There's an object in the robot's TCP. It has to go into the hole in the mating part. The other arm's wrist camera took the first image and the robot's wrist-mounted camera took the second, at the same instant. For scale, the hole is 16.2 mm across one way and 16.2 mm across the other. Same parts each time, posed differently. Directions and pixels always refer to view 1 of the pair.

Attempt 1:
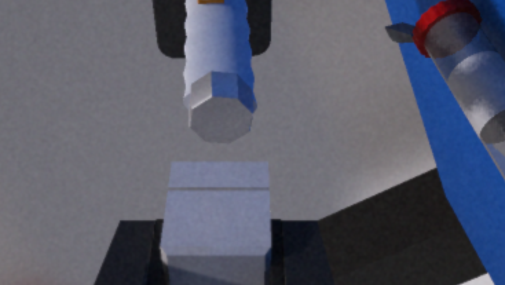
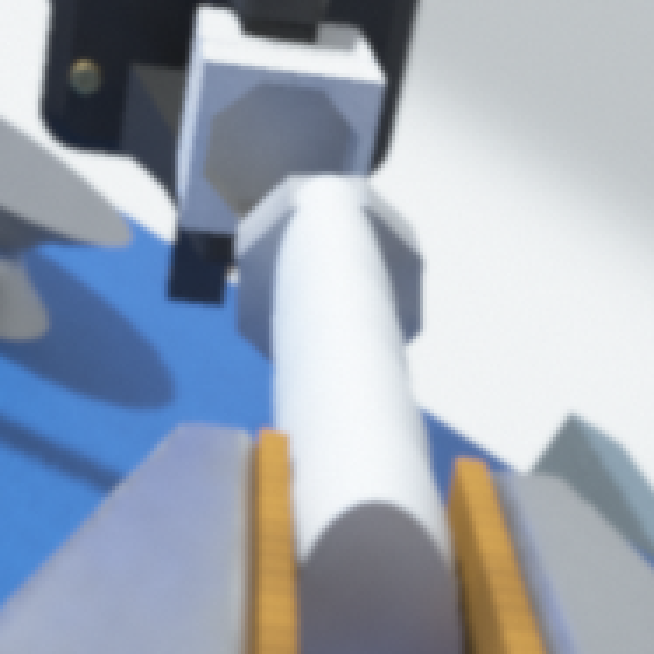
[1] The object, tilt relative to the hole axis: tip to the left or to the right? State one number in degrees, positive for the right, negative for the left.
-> 3
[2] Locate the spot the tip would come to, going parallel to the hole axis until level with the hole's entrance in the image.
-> [216, 202]
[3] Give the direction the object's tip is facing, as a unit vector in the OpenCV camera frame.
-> [0.05, 0.72, -0.69]

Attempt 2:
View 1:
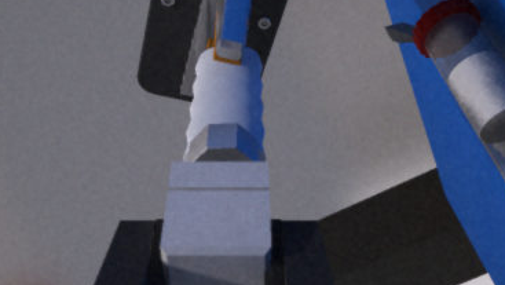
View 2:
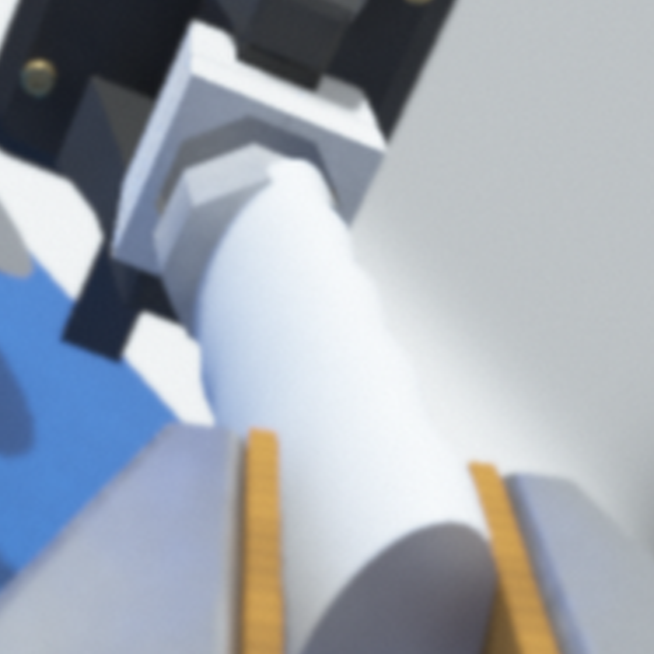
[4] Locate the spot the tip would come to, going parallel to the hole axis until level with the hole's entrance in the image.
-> [222, 196]
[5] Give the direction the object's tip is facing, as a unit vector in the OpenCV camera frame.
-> [0.00, 0.60, -0.80]

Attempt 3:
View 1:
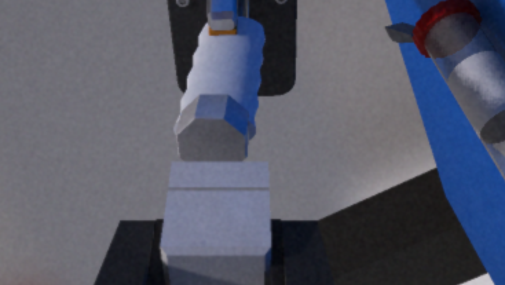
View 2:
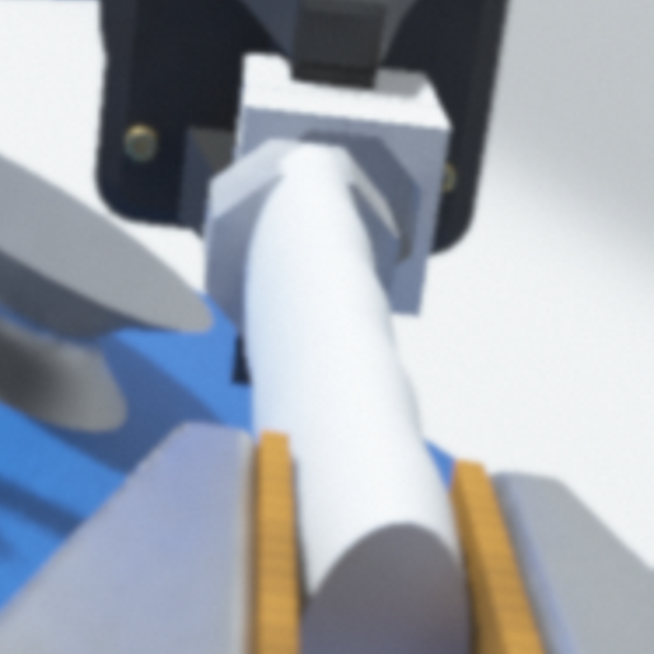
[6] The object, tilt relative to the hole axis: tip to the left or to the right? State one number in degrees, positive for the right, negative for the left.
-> -4
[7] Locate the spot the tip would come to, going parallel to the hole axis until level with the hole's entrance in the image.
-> [209, 181]
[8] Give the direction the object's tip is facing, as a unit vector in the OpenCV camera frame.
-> [-0.06, 0.62, -0.78]

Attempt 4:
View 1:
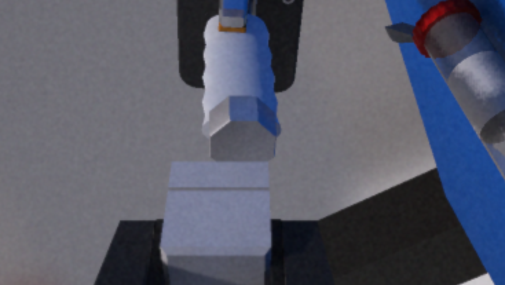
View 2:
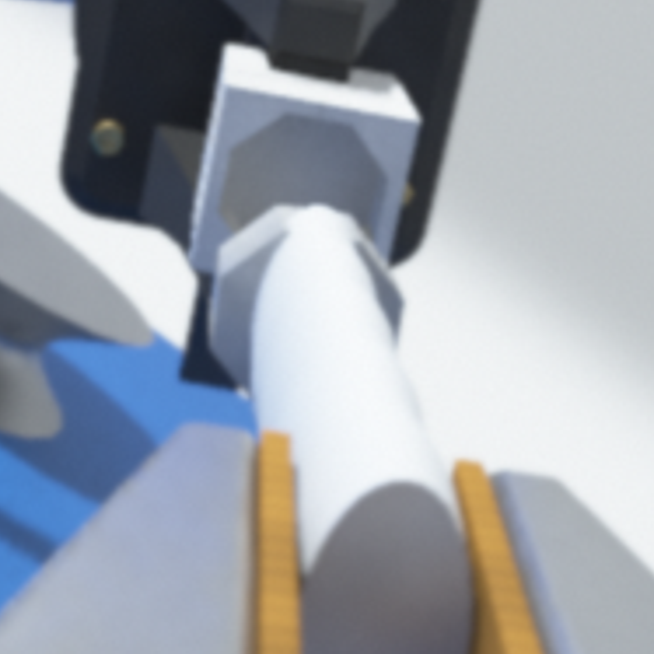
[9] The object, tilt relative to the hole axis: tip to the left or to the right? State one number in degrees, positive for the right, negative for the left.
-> 2
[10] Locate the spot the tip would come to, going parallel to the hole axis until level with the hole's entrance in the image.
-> [242, 196]
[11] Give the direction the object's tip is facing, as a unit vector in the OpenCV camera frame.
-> [0.04, 0.66, -0.75]

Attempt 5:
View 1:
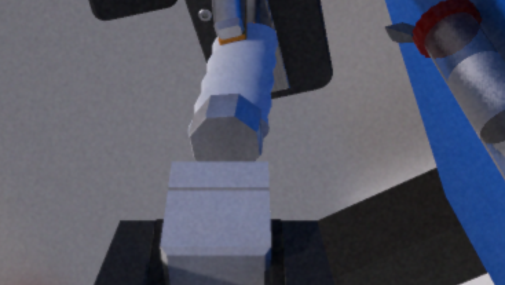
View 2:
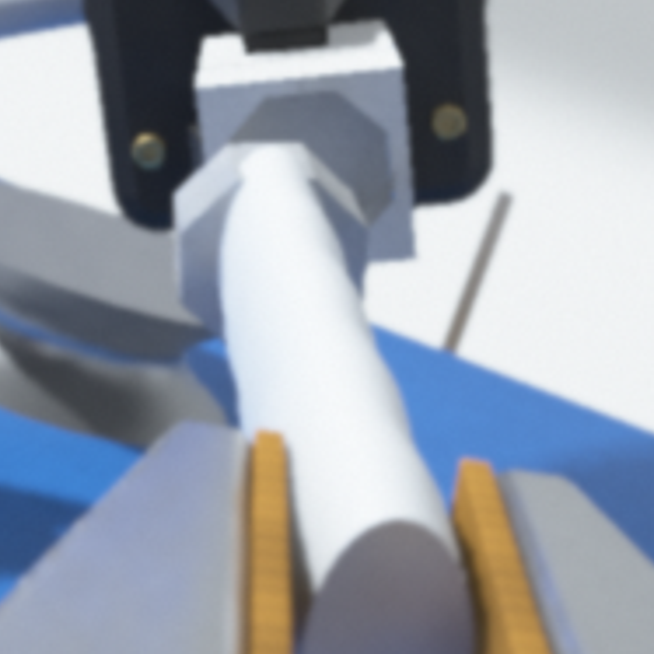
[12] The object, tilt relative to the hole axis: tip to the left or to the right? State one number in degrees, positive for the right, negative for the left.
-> -5
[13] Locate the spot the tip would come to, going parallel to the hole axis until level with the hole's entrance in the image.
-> [223, 181]
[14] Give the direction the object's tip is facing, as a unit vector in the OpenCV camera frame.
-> [-0.08, 0.59, -0.80]

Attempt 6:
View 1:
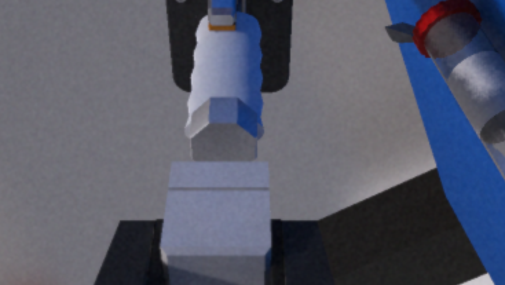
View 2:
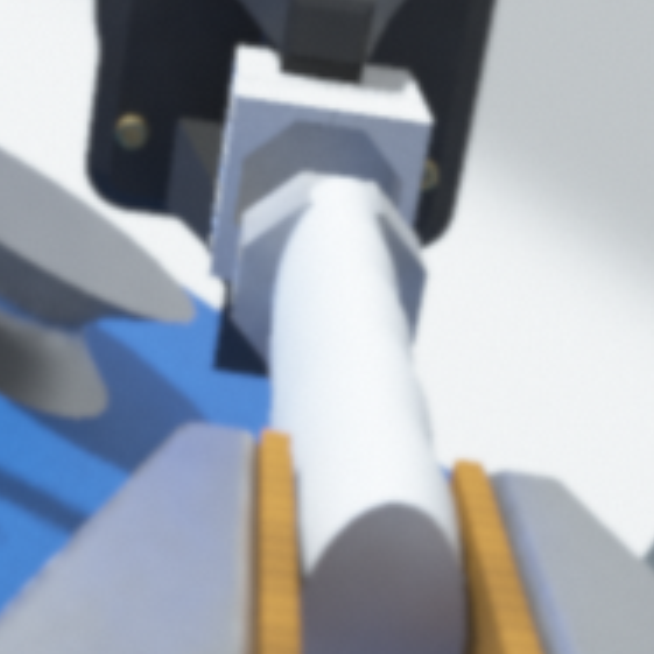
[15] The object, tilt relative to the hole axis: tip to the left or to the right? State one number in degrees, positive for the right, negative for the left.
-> 0
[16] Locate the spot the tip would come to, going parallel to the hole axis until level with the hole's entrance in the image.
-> [221, 197]
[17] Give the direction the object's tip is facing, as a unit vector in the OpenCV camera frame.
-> [0.00, 0.67, -0.74]
